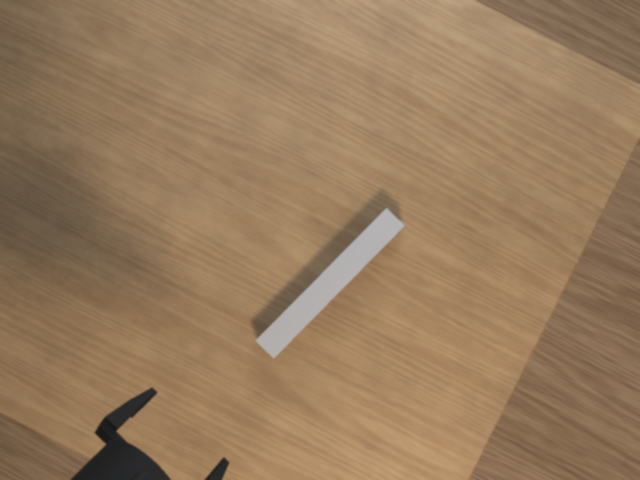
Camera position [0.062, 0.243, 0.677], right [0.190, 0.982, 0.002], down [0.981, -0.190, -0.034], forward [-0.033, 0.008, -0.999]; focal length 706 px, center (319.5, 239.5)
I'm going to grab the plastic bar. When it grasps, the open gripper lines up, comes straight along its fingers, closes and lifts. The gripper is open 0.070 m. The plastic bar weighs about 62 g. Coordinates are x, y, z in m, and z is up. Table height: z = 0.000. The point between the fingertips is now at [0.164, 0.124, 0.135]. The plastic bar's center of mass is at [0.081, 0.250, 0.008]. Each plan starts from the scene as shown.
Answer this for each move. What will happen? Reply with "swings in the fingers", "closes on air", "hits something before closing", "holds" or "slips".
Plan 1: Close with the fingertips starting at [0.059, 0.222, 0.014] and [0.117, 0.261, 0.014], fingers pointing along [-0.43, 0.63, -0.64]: holds
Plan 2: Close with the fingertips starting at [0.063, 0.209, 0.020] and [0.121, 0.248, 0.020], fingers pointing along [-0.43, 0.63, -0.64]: closes on air
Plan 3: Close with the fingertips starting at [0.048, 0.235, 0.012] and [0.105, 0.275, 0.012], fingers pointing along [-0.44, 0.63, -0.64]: holds
